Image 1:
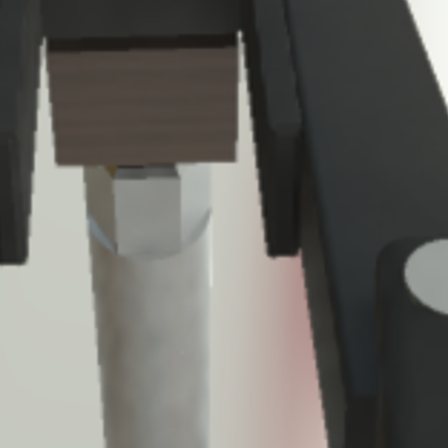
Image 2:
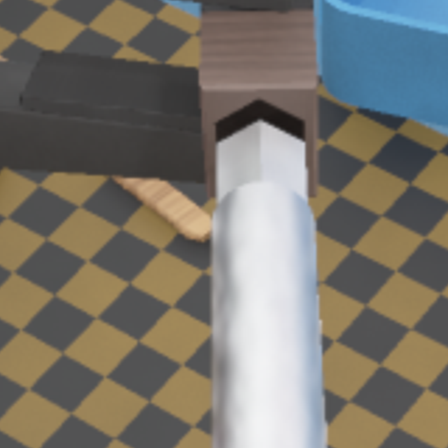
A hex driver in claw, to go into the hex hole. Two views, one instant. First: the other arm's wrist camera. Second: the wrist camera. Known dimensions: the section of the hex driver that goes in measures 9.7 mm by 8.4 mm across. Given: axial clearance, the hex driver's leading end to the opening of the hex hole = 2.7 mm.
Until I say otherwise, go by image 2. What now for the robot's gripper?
It's lined up and straight, so push it straight in.
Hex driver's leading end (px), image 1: (145, 127)
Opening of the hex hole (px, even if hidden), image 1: (144, 104)
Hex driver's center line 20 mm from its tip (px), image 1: (151, 278)
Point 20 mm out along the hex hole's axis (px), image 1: (150, 260)
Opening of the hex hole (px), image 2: (260, 145)
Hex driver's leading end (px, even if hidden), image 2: (261, 161)
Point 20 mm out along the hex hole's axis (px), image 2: (264, 277)
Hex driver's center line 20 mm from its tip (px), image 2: (264, 296)
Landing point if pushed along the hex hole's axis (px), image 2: (260, 145)
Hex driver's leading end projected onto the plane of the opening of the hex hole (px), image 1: (144, 104)
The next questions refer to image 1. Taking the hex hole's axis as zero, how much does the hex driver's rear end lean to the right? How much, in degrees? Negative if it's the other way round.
0
